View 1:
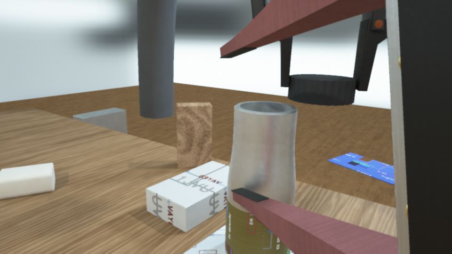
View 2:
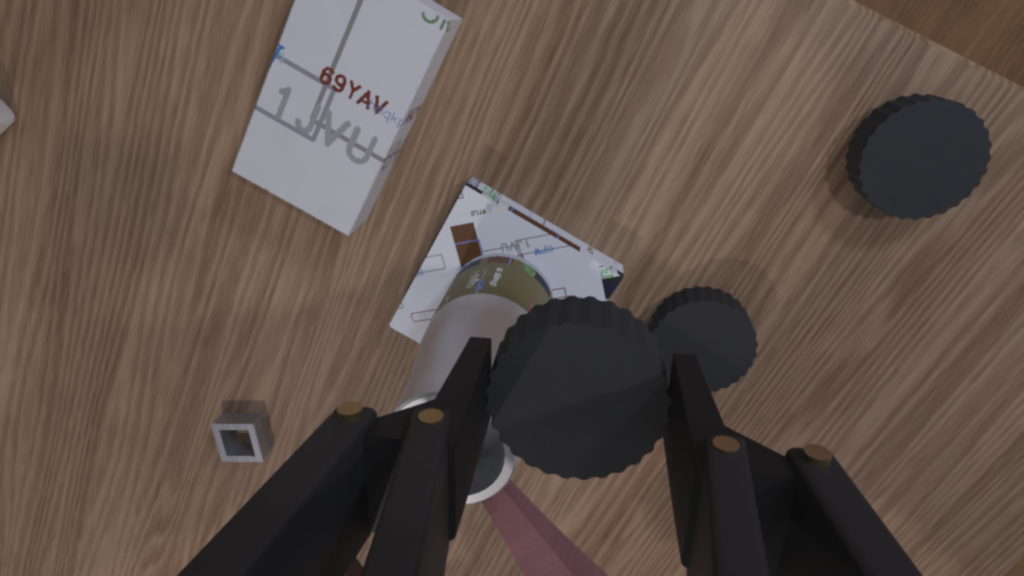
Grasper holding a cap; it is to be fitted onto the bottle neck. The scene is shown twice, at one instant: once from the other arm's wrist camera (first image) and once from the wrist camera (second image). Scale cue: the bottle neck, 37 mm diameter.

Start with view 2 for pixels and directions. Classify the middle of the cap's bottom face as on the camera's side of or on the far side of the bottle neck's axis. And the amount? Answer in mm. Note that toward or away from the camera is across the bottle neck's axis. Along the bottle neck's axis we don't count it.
33.7 mm to the camera's side
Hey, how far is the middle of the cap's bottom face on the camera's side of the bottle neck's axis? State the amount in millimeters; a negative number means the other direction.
33.7
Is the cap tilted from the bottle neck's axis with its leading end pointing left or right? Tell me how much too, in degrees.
0°
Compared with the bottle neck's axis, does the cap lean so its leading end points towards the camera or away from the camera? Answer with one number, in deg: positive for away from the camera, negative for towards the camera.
0
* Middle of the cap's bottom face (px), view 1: [319, 99]
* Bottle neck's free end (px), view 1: [265, 106]
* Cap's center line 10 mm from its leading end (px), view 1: [321, 84]
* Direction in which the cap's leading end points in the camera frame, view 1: [-0.02, 0.96, 0.27]
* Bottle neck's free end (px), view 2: [449, 451]
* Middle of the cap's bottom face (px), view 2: [579, 372]
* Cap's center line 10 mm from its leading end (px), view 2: [577, 394]
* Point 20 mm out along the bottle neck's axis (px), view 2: [431, 501]
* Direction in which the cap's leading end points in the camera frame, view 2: [0.13, -0.39, 0.91]
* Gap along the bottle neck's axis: 1.3 mm
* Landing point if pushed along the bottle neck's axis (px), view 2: [579, 370]
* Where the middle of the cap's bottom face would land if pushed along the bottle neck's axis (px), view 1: [319, 101]
